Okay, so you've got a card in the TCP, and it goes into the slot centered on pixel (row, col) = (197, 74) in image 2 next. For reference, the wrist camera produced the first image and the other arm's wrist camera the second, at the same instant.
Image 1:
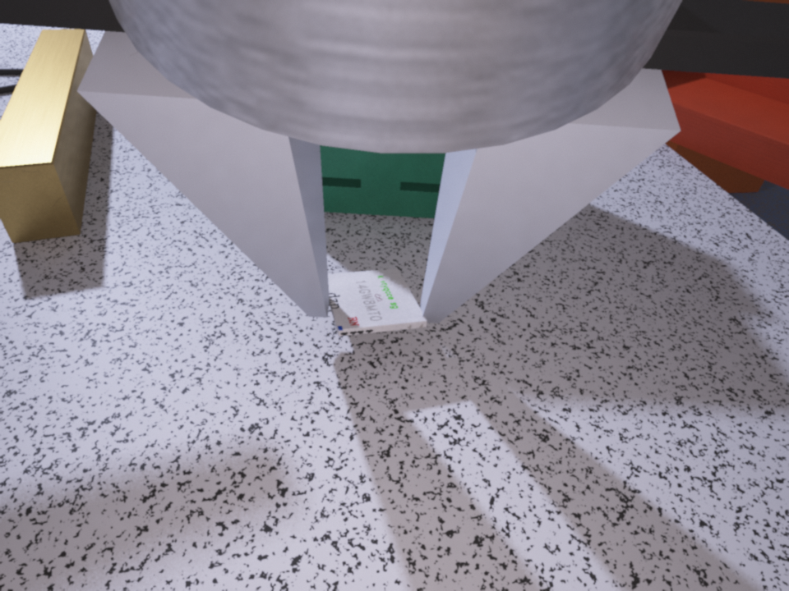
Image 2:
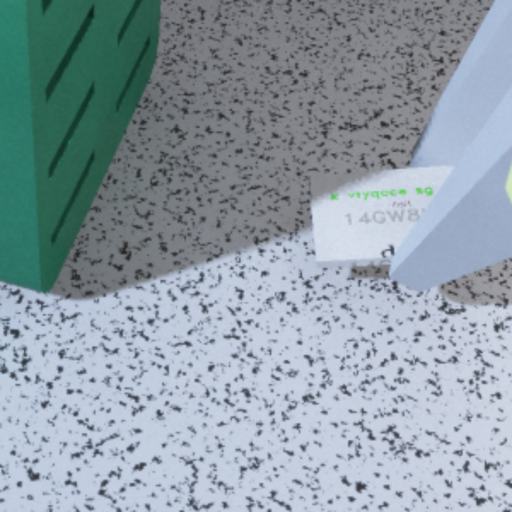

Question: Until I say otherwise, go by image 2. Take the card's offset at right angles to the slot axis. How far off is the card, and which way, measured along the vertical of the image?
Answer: 6.7 mm toward the top

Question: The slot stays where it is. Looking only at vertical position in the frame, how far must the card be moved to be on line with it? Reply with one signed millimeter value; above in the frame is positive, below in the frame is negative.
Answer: -6.7 mm

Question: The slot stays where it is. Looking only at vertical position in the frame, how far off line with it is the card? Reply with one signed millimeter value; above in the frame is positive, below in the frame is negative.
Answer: +6.7 mm

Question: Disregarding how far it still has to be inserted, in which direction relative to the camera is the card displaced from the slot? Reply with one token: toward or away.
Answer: away

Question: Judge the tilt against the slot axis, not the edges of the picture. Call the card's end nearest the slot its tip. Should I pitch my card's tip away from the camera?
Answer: Yes.

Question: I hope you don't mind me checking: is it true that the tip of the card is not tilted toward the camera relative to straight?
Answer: No

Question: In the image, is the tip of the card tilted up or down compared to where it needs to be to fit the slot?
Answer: down

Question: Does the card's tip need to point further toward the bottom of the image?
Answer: No
